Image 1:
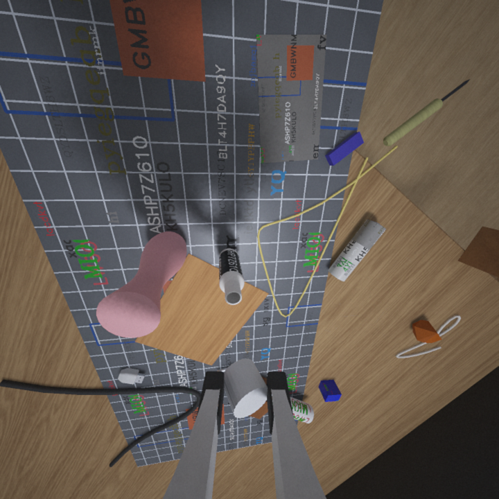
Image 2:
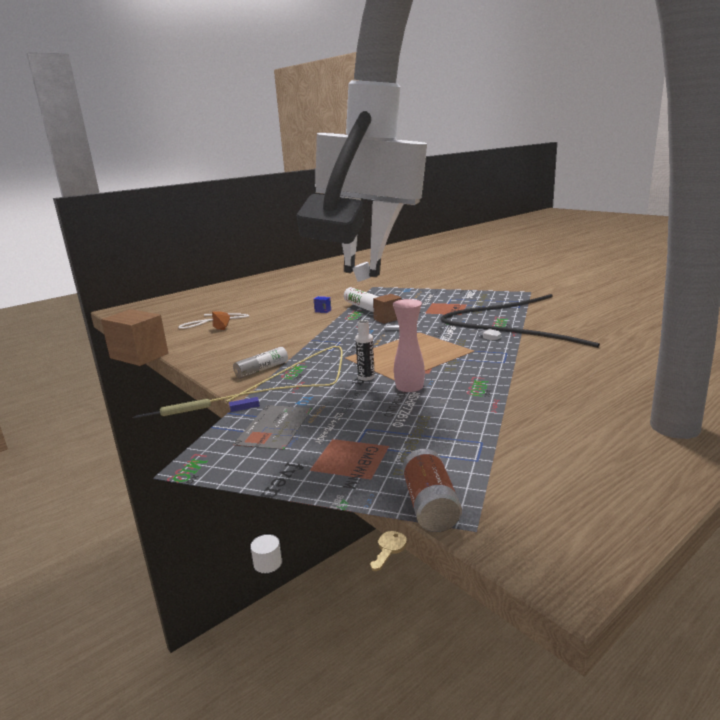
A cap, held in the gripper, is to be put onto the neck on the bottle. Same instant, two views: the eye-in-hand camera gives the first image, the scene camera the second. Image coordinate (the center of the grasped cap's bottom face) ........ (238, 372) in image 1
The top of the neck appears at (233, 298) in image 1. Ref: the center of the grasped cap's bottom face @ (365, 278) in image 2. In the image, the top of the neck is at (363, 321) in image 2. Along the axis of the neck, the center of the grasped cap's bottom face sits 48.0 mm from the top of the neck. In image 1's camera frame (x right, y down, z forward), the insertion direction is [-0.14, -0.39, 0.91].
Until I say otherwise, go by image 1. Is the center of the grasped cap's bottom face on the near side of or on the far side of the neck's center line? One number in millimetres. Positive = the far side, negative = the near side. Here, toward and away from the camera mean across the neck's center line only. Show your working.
Image 1: leading end at (238, 372), neck at (233, 298)
Image 2: leading end at (365, 278), neck at (363, 321)
Let g be the gap along the axis, d the offset away from image 1's camera, and s the offset to the right in image 1
s ≈ -2.0 mm
In image 1 it looks 39.8 mm out along the axis: 0.61 g + 0.8 d + 0.01 s = 39.8
In image 2 it looks 49.4 mm out along the axis: 0.95 g + 0.3 d + 0.09 s = 49.4
Solving: g = 48.0 mm, d = 13.1 mm
=> 13.1

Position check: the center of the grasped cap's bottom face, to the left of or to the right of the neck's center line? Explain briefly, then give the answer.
Leading end at (238, 372), neck at (233, 298)
Gap along the axis ≈ 48.0 mm
Pushed straight on, it lands at (232, 312)
Its miss has a component of 2.7 px left
Scale that way ≈ 1.32 px/mm
Offset = 2.7 / 1.32 = 2.0 mm
=> left
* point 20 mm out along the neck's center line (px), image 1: (235, 317)
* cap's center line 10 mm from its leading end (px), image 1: (246, 389)
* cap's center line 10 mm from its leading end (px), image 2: (362, 270)
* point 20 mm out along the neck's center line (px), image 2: (362, 305)
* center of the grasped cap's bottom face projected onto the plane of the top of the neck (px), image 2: (367, 318)

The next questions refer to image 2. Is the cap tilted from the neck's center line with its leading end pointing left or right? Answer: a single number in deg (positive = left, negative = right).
-17

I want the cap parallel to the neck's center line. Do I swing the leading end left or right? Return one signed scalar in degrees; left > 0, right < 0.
17
